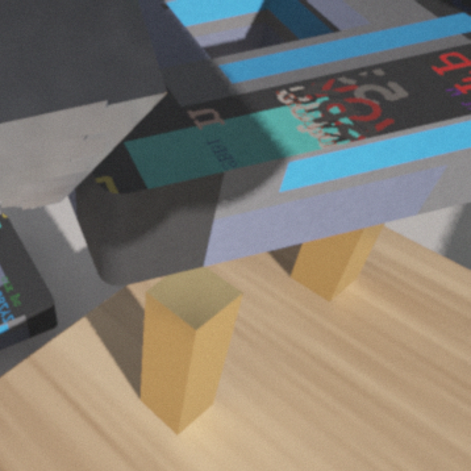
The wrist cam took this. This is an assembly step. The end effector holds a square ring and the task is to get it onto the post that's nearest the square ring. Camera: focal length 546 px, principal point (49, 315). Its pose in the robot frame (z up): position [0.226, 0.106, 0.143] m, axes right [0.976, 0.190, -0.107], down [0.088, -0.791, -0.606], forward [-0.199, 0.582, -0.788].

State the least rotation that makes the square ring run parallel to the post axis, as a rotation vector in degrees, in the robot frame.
[-2, -2, 0]

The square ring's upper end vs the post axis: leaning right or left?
right

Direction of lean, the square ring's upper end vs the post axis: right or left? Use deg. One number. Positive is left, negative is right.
-1.8

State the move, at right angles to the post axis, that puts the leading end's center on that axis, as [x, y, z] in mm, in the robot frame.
[-0.4, 1.6, 0.0]

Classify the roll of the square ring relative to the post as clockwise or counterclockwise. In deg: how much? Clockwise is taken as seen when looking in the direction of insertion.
clockwise, 25.3 degrees

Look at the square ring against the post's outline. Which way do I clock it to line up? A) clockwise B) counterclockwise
B

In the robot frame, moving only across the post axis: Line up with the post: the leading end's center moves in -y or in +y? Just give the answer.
+y

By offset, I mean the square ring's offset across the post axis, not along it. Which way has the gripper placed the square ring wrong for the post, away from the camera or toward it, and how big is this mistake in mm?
Toward the camera, 2 mm.

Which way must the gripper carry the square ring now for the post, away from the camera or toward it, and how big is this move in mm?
Away from the camera, 2 mm.

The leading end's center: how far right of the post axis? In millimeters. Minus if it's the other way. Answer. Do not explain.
1

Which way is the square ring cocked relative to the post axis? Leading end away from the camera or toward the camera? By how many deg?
away, 1.4 degrees

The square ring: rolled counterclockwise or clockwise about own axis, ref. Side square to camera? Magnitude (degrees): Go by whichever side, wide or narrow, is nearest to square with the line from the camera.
counterclockwise, 30.7 degrees

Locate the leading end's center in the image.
(226, 113)

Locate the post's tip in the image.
(193, 292)

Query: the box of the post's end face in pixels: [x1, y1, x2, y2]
[145, 257, 243, 330]

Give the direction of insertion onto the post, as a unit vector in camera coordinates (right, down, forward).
[0.11, 0.61, 0.79]

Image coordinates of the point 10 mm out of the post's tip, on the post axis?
(199, 254)

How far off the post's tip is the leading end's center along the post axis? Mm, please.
38 mm

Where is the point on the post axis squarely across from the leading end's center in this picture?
(223, 106)

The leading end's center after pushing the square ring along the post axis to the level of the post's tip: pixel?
(195, 298)

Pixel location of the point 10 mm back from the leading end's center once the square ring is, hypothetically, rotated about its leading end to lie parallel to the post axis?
(239, 34)

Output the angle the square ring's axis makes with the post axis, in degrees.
2.3 degrees
